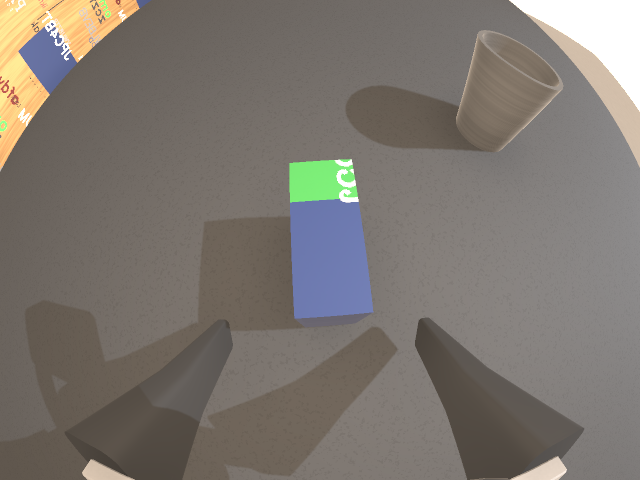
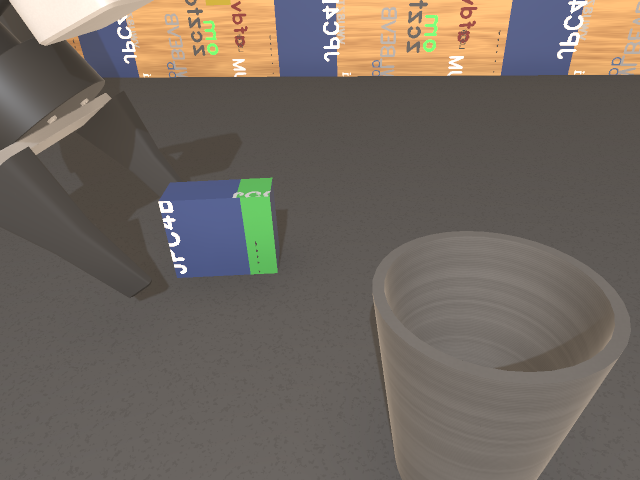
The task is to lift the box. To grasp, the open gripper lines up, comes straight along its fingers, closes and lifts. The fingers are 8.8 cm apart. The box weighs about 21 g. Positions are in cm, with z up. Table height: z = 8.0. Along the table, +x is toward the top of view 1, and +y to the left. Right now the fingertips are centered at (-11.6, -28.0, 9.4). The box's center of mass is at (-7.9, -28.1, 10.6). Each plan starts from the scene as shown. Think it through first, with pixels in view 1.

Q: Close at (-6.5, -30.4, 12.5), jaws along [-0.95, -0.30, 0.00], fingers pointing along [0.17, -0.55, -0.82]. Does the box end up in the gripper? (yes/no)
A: Open fingertips: (345, 130) and (425, 307)
Their height above the table: 4.5 cm
Way in: clear.
The fingers overlap it by 1.5 cm from their tips.
They meet a corner or a slope.
That's too steep for friction to hold.
Answer: no

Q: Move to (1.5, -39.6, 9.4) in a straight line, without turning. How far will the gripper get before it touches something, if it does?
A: Path of the gripper's tip: (323, 336) to (479, 135)
Height above the table: 1.4 cm to 1.4 cm
After 4.9 cm, a finger hits the box at (298, 247).
Answer: About 4.9 cm

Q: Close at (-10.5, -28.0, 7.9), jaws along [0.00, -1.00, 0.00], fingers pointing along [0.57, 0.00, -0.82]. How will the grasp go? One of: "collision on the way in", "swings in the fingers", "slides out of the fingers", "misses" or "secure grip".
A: Open fingertips: (241, 314) and (405, 313)
Their height above the table: -0.1 cm
Way in: a finger hits the table at (412, 329).
Answer: collision on the way in

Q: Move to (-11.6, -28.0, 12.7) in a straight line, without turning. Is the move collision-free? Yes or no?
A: Path of the gripper's tip: (323, 336) to (323, 334)
Height above the table: 1.4 cm to 4.7 cm
Nothing is in the way.
Answer: Yes

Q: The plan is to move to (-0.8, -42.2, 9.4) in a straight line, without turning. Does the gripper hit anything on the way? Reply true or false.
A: Path of the gripper's tip: (323, 336) to (515, 162)
Height above the table: 1.4 cm to 1.4 cm
After 4.2 cm, a finger hits the box at (299, 270).
Answer: true

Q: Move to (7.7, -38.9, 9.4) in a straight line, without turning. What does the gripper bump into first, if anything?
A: Path of the gripper's tip: (323, 336) to (447, 83)
Height above the table: 1.4 cm to 1.4 cm
After 6.3 cm, a finger hits the box at (297, 213).
Answer: The box

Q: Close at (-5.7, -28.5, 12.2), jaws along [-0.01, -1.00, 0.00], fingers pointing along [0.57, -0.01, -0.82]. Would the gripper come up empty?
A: Open fingertips: (235, 191) and (432, 193)
Their height above the table: 4.2 cm
Way in: clear.
The fingers overlap it by 1.8 cm from their tips.
Width at the pads: 2.5 cm
Once gripped, the pads press on it head-on.
Weight: about 21 g
Center of mass: (326, 252)
The pads can hold that.
Answer: No.

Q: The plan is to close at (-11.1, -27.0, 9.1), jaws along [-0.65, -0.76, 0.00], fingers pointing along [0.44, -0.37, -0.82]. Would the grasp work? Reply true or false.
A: Open fingertips: (237, 268) and (373, 383)
Their height above the table: 1.1 cm
Way in: clear.
The fingers overlap it by 1.0 cm from their tips.
They only catch its edge, so the first finger pushes it aside.
Answer: false
